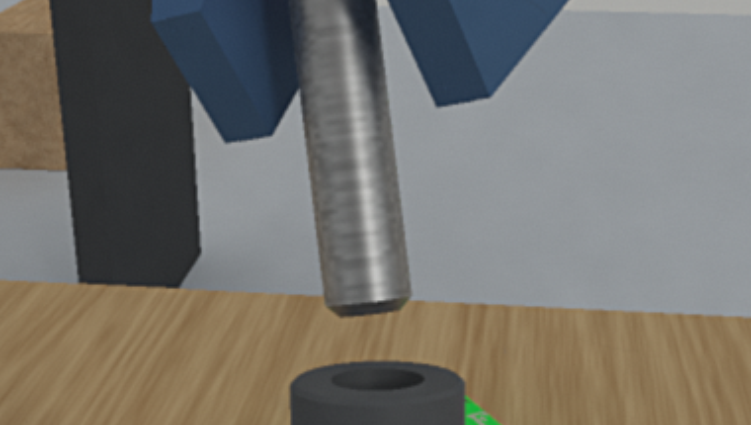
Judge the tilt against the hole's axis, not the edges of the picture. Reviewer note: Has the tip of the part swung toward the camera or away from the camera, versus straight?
The tip has swung 9° toward the camera.

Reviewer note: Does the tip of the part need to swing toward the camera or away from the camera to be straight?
The tip needs to swing 9° away from the camera.

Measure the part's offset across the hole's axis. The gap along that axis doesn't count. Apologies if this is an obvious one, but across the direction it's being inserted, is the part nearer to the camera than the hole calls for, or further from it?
nearer

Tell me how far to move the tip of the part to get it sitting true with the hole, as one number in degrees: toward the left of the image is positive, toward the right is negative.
6°

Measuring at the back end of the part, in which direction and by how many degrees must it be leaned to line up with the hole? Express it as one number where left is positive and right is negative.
-6°
